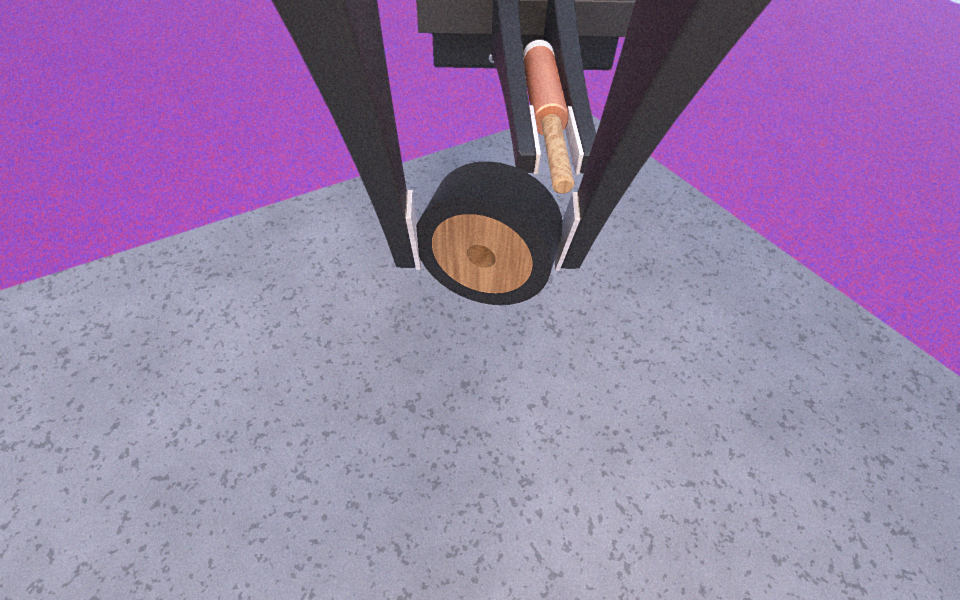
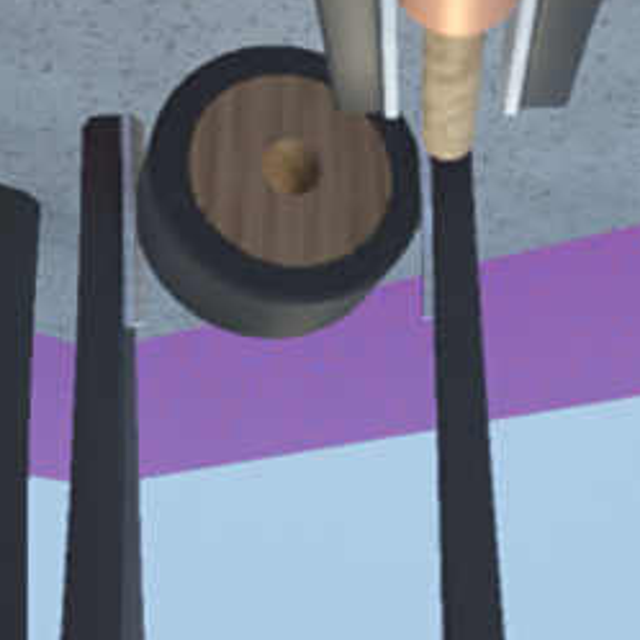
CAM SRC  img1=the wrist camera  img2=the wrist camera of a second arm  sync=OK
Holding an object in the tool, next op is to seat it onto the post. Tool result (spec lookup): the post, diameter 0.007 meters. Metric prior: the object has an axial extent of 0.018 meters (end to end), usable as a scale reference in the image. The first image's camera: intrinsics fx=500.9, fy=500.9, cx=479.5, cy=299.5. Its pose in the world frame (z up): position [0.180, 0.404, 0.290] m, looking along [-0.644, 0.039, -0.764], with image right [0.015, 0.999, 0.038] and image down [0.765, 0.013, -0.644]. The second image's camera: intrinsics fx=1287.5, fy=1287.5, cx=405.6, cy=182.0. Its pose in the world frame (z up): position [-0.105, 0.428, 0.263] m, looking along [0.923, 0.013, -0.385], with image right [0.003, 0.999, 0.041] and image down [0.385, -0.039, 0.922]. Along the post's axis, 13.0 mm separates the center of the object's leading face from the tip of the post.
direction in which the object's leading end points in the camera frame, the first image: [0.29, -0.72, 0.63]
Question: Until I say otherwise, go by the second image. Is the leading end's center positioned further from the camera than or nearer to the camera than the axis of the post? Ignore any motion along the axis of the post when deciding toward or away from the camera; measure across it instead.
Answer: further
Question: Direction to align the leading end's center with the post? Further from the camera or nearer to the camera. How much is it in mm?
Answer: nearer, 3.2 mm
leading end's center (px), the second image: [292, 167]
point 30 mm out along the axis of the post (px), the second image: [442, 219]
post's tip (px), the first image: [563, 186]
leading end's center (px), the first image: [497, 218]
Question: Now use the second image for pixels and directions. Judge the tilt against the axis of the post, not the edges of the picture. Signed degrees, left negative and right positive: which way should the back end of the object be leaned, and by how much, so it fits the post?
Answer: +18°
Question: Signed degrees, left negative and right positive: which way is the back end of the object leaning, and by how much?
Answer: -18°
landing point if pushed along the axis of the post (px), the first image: [496, 191]
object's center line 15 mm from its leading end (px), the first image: [483, 250]
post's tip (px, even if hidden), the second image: [447, 138]
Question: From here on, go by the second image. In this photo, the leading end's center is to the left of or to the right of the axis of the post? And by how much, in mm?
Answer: left, 21.4 mm
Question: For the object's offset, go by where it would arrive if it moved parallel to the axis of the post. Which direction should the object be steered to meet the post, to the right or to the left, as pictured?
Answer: It should be steered to the right.
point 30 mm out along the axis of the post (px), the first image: [576, 253]
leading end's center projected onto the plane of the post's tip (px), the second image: [283, 128]
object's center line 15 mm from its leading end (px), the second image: [270, 206]
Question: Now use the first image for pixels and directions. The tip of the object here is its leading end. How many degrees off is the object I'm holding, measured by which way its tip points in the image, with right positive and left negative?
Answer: 17°
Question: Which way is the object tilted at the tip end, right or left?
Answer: Right
